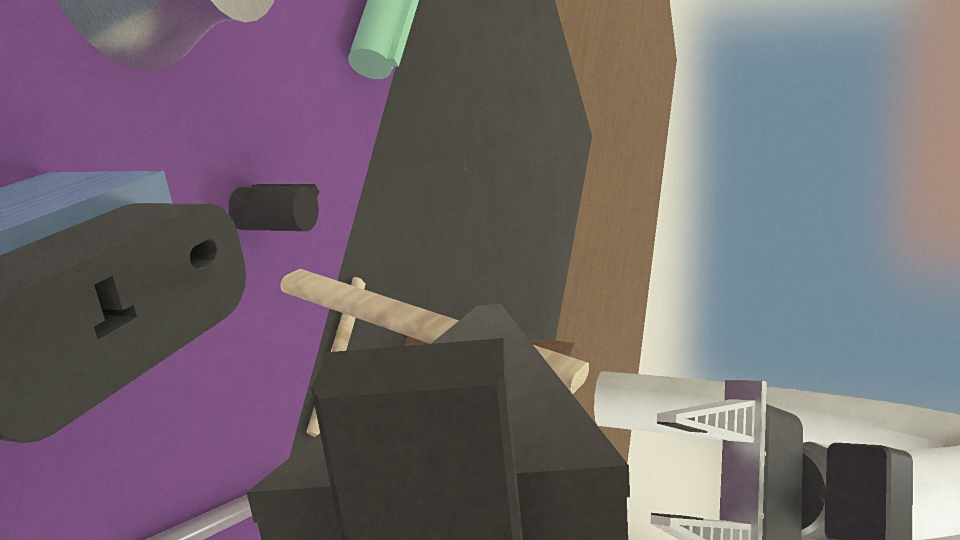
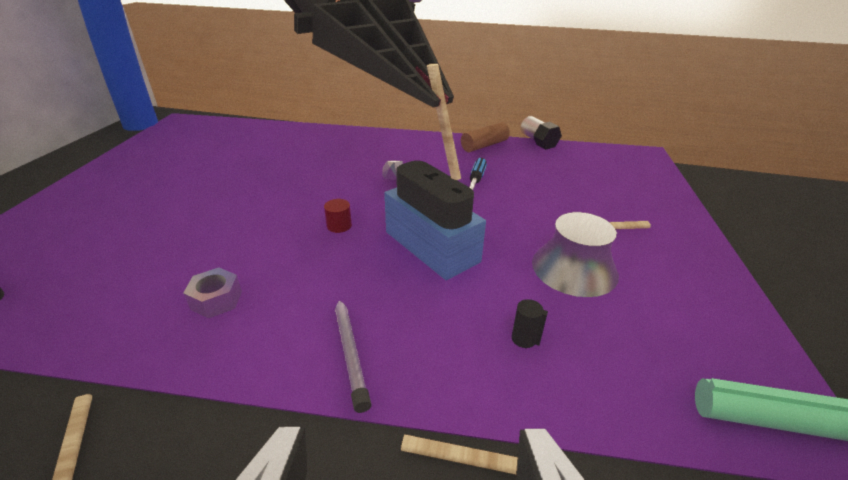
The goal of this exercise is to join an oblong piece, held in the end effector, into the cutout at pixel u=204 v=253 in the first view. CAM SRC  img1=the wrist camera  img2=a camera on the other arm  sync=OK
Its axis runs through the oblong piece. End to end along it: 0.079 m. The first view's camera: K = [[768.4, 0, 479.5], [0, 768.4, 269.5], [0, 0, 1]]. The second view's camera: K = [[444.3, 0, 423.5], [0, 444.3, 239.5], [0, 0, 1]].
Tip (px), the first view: (293, 280)
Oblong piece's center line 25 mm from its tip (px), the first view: (371, 307)
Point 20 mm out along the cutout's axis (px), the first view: (273, 256)
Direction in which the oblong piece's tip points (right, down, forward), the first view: [-0.85, -0.24, 0.47]
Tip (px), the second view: (456, 177)
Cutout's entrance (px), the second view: (456, 190)
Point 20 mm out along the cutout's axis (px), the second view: (458, 166)
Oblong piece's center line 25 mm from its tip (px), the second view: (449, 145)
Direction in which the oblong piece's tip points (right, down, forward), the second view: [0.23, 0.83, 0.51]
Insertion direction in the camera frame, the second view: [-0.01, 0.81, 0.59]
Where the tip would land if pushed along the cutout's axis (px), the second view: (454, 198)
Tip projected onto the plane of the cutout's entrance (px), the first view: (235, 278)
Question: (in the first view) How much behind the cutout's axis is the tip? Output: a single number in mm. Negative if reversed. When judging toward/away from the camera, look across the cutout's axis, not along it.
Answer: 11.8
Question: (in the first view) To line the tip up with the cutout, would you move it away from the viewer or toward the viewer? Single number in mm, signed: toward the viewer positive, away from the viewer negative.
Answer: 11.8
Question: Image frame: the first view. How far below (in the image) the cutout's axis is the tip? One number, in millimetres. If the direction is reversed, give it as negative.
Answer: 5.7
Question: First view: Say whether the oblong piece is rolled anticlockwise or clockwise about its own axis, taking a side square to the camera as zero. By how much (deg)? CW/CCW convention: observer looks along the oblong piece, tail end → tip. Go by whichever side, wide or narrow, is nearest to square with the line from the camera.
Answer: 33° anticlockwise
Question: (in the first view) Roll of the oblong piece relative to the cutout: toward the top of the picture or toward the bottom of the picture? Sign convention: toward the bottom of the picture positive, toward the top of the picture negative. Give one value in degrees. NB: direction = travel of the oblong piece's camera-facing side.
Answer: -1
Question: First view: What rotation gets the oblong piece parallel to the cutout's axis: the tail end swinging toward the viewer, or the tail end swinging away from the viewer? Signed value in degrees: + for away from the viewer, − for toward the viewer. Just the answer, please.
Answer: 8
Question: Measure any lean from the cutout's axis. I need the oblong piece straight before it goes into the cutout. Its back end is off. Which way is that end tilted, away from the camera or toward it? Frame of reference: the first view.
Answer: Toward the camera.
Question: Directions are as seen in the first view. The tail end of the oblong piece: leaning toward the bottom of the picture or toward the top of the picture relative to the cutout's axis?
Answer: Down
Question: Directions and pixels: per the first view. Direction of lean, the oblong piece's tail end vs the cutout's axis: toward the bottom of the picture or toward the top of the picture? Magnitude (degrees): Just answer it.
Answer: 12° down
